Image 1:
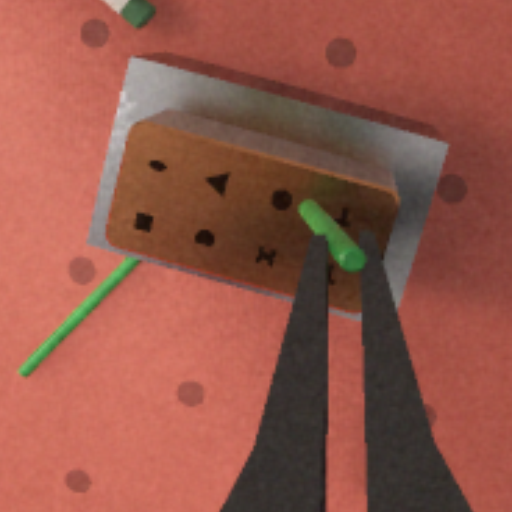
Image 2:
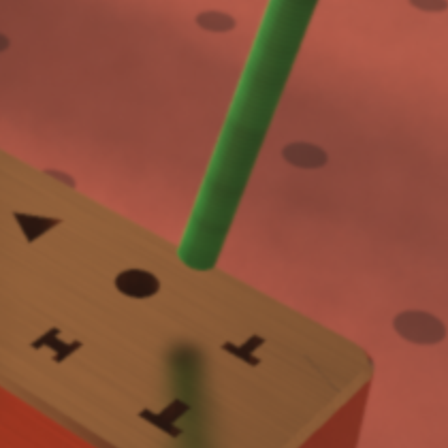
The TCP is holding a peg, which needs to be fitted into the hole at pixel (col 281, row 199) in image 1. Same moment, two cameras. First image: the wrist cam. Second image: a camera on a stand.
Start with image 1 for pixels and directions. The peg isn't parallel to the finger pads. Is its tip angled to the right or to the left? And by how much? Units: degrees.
left, 9.8°
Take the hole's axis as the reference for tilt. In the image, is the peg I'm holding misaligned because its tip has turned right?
No
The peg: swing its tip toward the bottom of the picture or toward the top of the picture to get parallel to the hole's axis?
up
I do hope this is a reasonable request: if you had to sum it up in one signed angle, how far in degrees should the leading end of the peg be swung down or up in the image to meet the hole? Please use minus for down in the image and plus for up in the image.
+2.2°
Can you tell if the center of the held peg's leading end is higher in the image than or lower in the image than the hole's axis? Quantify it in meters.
lower, 0.0009 m
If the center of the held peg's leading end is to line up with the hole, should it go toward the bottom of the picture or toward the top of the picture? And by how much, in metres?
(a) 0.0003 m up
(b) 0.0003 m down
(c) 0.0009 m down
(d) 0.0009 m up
d
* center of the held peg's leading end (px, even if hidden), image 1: x=308, y=208
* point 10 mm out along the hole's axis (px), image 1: x=278, y=207
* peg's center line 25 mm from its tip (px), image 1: x=322, y=225
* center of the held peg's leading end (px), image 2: x=195, y=260
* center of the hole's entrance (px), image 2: x=137, y=283
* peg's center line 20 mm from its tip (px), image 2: x=247, y=123
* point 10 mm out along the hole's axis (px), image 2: x=144, y=216
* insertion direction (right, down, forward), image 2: [-0.05, 0.83, 0.55]
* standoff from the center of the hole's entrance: 0.0069 m
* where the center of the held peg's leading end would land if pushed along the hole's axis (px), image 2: x=189, y=306
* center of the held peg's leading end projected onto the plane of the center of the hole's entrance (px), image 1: x=309, y=203
